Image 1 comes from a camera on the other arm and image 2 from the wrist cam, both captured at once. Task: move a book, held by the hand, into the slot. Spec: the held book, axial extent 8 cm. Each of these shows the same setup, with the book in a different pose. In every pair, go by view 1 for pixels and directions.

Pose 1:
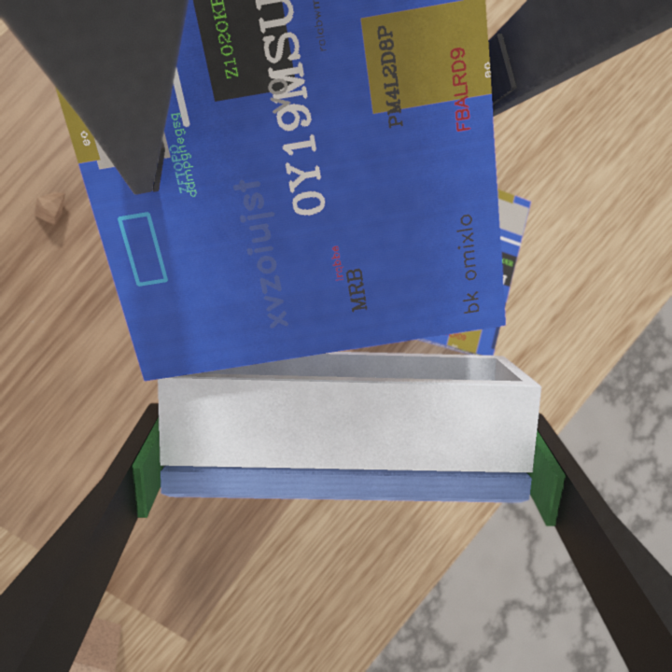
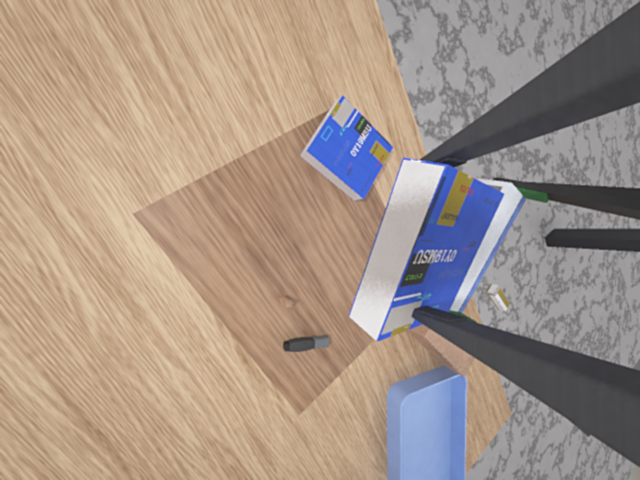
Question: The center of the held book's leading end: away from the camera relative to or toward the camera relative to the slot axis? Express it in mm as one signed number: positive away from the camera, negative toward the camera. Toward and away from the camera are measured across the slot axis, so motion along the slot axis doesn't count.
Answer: -12
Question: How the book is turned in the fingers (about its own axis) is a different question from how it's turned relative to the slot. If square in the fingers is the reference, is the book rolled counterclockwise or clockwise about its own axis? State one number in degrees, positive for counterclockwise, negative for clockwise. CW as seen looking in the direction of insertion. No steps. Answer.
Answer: -23
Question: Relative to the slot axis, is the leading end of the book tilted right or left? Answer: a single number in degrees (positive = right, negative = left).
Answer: 11
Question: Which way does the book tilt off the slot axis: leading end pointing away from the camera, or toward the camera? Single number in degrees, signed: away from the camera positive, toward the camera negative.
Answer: 9

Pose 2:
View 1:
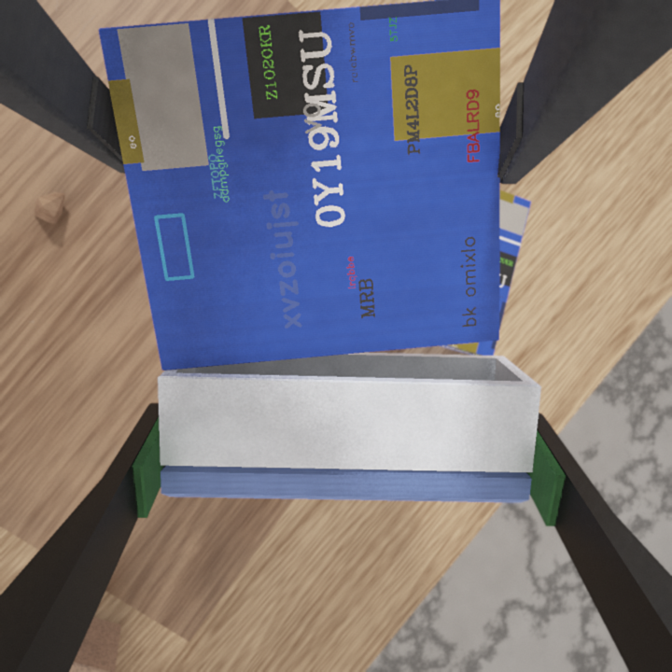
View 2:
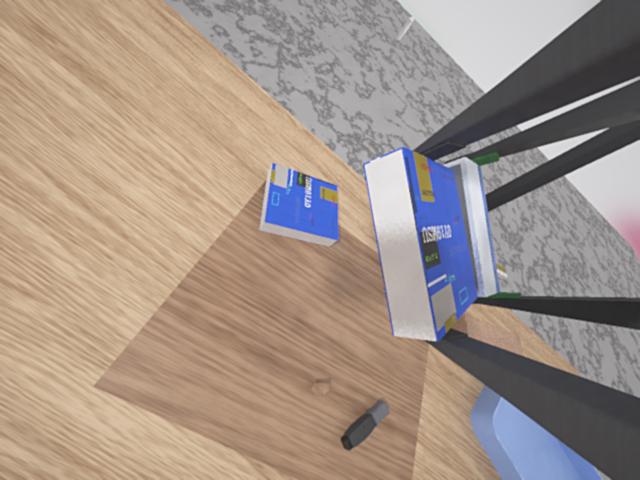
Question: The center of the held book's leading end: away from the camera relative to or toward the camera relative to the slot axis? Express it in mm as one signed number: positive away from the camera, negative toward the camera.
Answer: 0
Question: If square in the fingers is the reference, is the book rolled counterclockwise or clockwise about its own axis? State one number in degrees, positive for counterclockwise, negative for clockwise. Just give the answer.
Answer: 8
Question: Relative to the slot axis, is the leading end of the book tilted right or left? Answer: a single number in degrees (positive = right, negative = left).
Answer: 6
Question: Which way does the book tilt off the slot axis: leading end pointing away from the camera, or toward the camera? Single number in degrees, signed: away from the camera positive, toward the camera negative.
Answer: 7

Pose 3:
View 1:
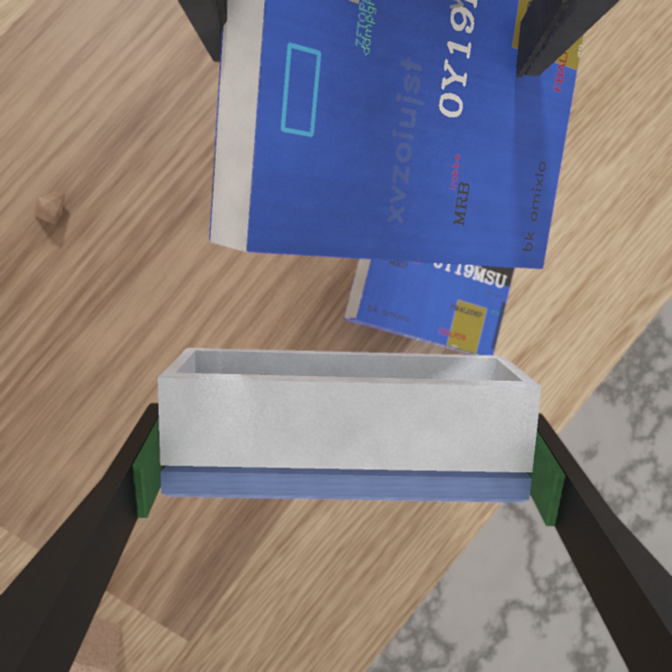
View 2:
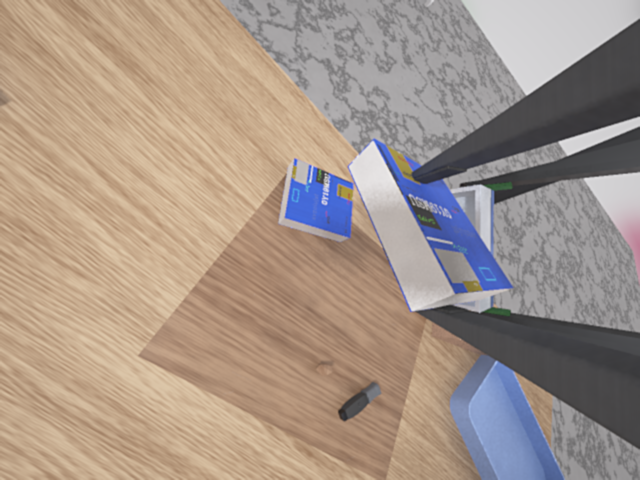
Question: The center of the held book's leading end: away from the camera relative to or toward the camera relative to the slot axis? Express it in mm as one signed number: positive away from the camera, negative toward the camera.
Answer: -11
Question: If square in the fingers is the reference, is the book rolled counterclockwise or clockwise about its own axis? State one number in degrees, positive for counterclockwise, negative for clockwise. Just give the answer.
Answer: 30
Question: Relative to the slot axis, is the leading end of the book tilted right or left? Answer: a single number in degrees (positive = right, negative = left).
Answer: -4
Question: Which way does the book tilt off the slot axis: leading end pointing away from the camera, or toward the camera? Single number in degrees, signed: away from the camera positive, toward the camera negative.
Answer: 0
